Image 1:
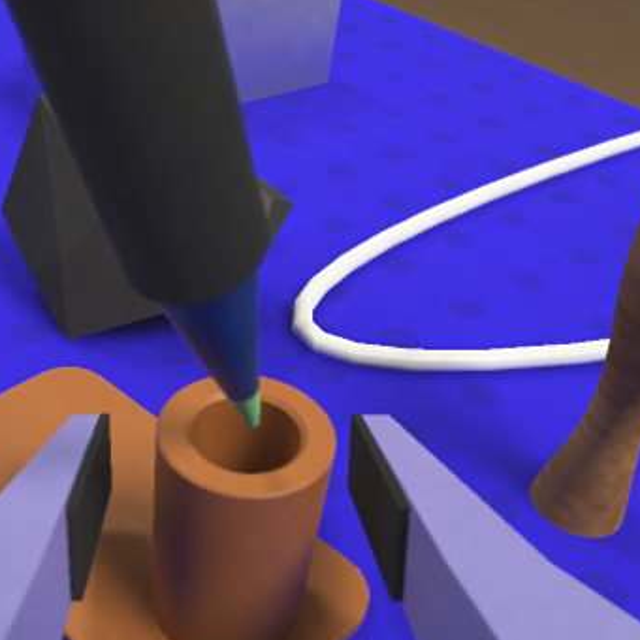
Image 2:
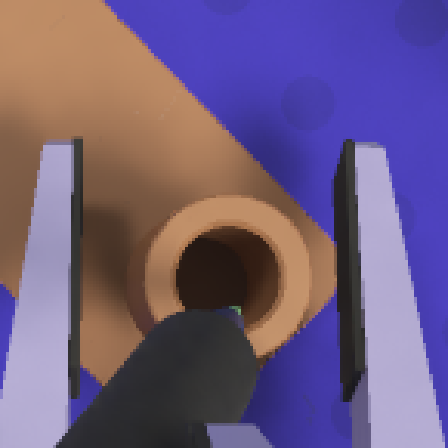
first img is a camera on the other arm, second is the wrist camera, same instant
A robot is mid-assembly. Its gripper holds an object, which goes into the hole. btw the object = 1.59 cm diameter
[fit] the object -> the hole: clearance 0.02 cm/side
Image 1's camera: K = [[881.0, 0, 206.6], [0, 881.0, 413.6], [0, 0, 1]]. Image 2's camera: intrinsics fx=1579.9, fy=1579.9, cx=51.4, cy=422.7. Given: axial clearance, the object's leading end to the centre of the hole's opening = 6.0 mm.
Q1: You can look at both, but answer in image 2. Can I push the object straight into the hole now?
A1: No. Tilt the object's rear end 16.4° right and 13.7° up in the image, pivoting on its leading end. Move the object 5.0 mm up in the image. Then guide it straight in.
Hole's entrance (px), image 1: [246, 429]
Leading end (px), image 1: [253, 422]
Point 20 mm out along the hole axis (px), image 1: [260, 316]
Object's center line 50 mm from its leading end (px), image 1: [154, 124]
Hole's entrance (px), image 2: [228, 278]
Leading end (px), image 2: [235, 310]
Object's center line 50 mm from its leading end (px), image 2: [175, 402]
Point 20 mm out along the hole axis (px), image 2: [249, 273]
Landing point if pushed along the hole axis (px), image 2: [229, 310]
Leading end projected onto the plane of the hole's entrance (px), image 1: [249, 454]

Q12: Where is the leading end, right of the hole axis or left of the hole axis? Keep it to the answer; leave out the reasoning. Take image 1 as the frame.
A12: Right

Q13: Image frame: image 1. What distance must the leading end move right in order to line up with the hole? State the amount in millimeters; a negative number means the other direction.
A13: -0.8

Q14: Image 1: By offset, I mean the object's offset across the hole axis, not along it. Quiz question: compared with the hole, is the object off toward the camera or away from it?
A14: Toward it

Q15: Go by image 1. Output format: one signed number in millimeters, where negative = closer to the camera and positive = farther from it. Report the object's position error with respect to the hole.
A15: -5.0
